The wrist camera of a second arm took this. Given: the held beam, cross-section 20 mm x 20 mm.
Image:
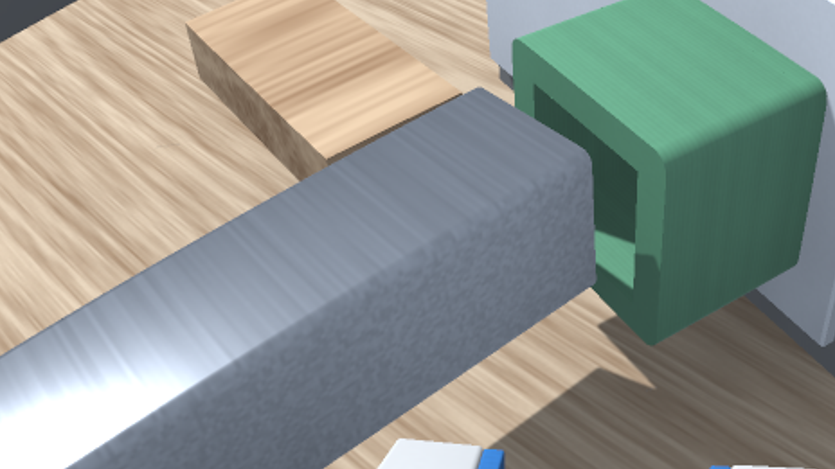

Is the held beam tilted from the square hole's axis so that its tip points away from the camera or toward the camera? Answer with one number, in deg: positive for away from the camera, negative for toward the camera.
+6
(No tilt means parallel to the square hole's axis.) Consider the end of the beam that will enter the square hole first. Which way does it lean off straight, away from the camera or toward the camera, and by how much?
Away from the camera, 6°
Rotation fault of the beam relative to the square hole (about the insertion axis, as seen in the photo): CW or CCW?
CCW
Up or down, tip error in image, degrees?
Up 6°
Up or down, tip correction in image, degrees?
Down 6°
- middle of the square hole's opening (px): [583, 193]
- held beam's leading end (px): [535, 185]
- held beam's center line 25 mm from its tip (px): [360, 291]
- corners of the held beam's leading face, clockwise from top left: [474, 82], [591, 153], [596, 288], [489, 212]
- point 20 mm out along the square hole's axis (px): [436, 261]
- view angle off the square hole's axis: 65 degrees
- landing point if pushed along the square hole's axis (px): [570, 170]
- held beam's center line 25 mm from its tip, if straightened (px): [344, 273]
